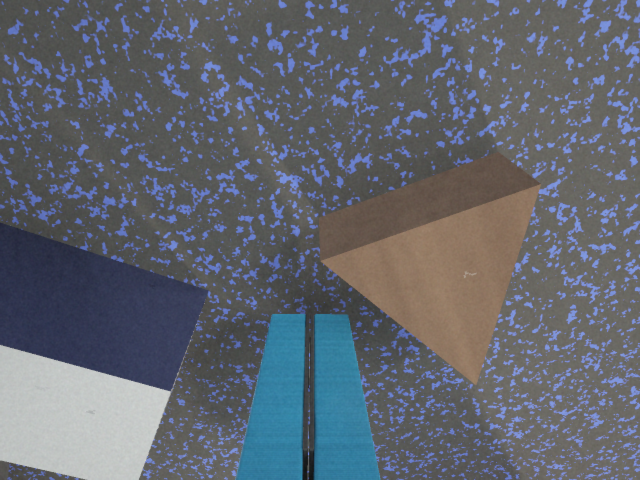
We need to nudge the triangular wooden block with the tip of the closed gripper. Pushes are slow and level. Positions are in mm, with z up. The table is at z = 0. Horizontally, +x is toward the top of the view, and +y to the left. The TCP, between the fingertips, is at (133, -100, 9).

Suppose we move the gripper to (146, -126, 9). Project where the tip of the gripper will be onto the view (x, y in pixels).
(433, 302)

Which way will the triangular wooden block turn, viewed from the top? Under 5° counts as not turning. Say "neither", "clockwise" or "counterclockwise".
counterclockwise

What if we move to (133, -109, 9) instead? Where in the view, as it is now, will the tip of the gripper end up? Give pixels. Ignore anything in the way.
(348, 349)
